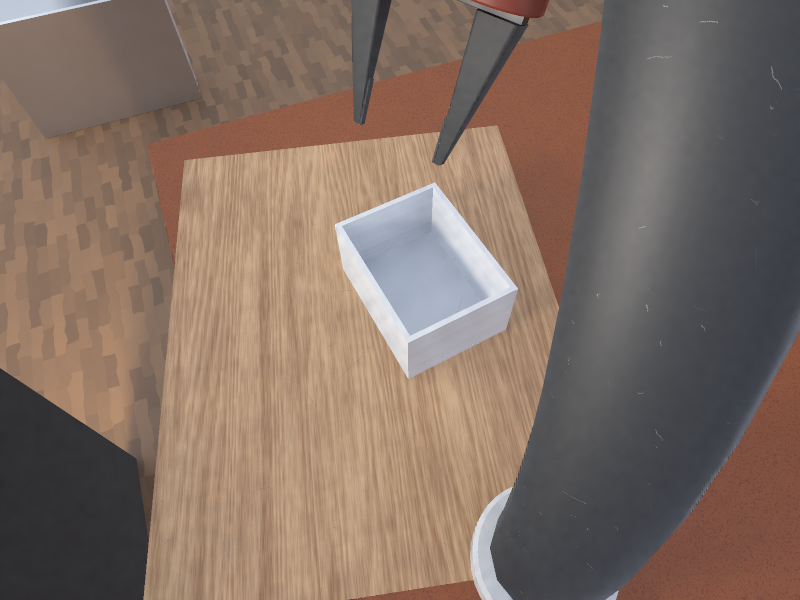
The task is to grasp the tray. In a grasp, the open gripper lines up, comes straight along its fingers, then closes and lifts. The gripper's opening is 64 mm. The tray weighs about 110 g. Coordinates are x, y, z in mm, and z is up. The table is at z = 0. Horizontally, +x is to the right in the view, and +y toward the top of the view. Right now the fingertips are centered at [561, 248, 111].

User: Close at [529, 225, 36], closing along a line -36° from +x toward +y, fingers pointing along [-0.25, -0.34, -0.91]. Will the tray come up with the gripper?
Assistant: Yes.
